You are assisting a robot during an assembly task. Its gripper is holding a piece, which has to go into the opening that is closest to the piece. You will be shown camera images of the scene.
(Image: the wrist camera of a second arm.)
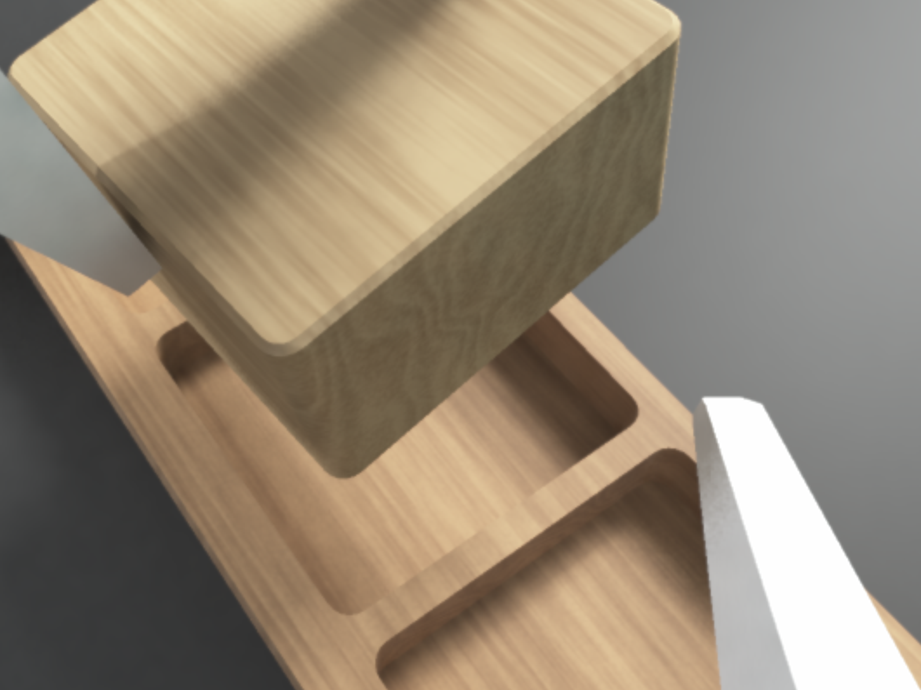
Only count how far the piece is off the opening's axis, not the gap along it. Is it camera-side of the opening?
No.

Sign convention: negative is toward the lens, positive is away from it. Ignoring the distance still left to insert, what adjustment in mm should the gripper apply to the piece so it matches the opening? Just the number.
-7.1

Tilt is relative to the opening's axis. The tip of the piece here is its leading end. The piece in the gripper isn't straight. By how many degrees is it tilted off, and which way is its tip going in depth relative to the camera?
3°, tip away from the camera

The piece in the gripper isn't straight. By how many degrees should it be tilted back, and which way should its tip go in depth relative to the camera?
3°, tip toward the camera

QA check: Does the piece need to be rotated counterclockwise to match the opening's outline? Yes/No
No

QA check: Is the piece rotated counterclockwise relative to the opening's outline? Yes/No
Yes

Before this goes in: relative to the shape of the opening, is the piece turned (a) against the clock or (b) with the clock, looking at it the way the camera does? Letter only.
a

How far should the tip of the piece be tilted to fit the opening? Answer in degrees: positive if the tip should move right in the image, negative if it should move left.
-8°

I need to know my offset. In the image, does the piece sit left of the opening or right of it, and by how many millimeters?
Left of it, 2.4 mm

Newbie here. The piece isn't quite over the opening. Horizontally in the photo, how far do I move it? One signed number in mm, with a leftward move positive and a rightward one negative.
-2.4 mm
